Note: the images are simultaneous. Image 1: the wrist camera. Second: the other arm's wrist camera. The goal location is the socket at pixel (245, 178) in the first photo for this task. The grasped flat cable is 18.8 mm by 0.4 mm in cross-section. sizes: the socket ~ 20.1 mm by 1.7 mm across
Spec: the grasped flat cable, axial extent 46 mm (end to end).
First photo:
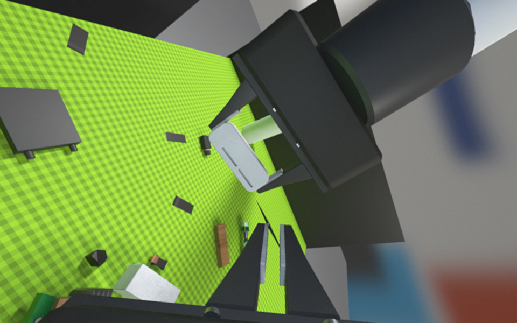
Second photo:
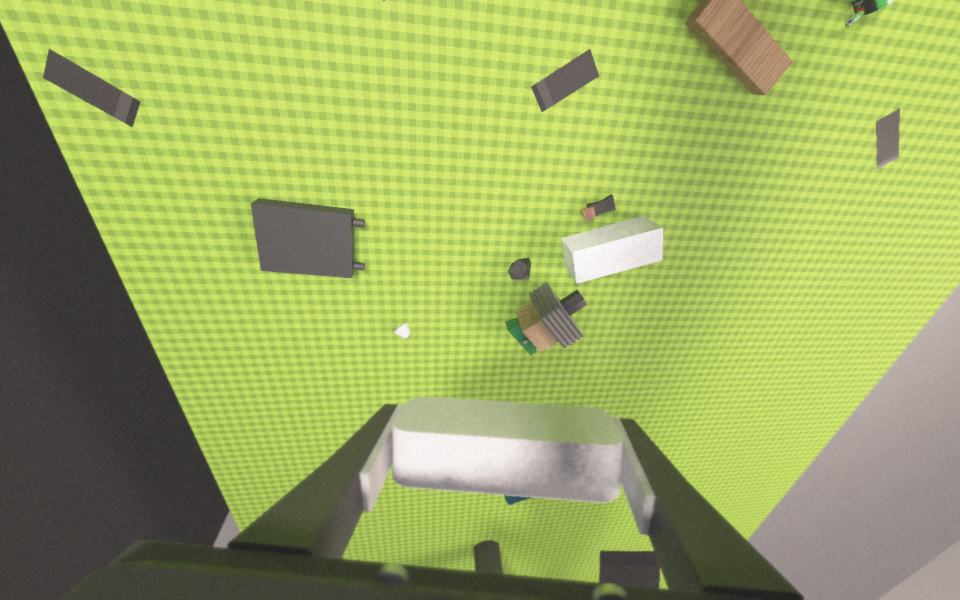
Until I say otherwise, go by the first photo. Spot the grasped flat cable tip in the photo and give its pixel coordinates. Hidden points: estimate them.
(262, 210)

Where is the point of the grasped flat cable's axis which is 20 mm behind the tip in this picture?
(267, 221)

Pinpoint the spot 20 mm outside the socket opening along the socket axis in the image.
(243, 185)

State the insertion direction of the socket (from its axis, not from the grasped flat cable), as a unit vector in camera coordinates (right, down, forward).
[-0.03, -0.17, 0.99]

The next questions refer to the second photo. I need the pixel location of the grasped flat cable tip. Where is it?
(630, 551)

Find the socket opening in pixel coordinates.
(560, 462)

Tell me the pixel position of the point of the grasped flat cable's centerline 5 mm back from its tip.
(629, 568)

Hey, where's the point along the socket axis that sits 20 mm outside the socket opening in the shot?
(556, 522)

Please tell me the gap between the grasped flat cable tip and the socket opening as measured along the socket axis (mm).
26.6 mm

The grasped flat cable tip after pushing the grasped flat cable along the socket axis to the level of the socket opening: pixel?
(636, 470)

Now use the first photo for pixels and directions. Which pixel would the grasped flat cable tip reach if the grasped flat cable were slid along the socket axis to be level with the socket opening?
(261, 197)

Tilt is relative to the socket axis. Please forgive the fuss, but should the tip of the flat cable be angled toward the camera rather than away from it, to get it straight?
Yes

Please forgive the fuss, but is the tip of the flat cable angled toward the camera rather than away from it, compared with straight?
No

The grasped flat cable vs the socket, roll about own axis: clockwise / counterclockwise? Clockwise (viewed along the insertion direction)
Clockwise

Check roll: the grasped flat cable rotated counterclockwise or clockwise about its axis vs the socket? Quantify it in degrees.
Clockwise, 7°

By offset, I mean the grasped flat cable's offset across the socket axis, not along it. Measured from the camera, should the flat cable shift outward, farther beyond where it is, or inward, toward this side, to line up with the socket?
Inward

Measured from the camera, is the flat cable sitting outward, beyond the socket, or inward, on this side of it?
Outward

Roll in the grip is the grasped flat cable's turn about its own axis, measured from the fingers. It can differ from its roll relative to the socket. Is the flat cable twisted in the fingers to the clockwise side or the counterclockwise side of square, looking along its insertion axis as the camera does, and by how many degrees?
the counterclockwise side, 30 degrees

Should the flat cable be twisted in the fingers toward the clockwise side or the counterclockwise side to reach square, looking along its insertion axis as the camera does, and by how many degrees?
the clockwise side, 30 degrees

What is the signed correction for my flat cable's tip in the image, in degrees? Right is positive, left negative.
7°

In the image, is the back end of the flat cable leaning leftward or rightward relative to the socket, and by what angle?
Rightward, 7°
